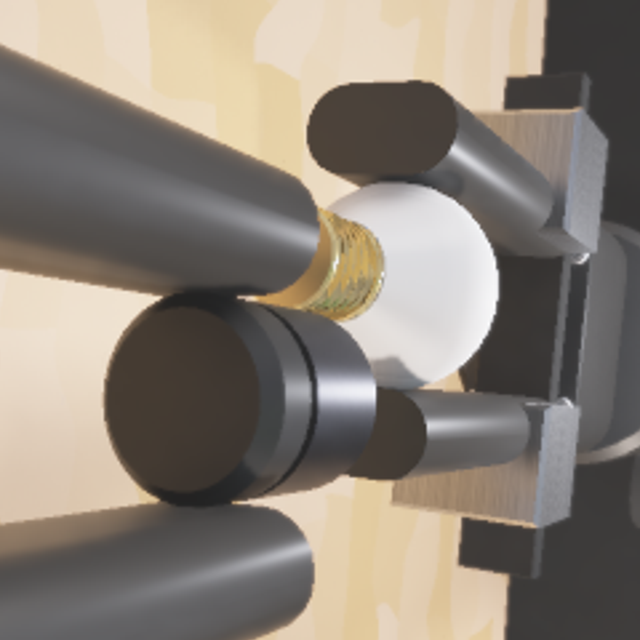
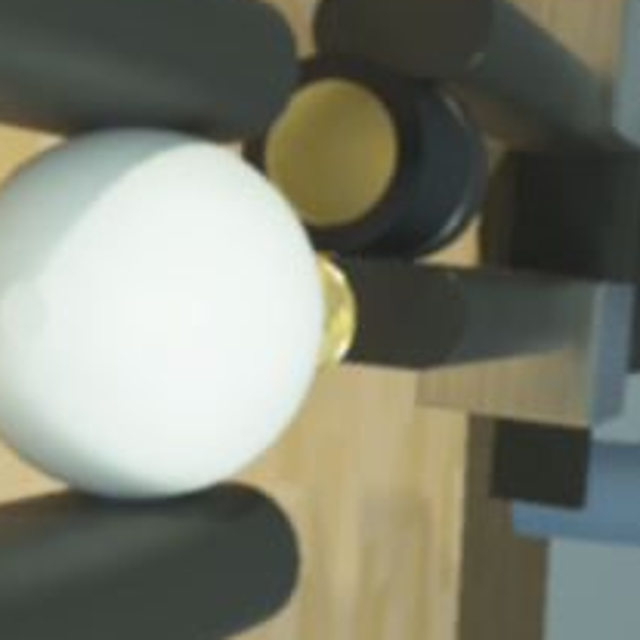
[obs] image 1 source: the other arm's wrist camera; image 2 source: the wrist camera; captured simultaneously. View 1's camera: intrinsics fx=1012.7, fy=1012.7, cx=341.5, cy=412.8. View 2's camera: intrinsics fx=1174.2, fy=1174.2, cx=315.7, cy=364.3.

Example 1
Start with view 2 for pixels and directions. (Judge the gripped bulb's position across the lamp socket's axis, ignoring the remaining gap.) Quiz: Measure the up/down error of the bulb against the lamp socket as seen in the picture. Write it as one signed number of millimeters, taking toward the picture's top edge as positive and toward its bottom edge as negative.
-18 mm

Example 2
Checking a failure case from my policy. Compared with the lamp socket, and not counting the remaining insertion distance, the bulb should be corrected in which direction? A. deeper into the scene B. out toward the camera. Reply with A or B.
B

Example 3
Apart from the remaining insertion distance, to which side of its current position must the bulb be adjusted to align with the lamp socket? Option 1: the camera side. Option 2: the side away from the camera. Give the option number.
1

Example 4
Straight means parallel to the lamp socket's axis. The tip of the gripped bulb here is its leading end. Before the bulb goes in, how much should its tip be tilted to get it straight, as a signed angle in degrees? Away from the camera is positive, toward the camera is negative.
-2°
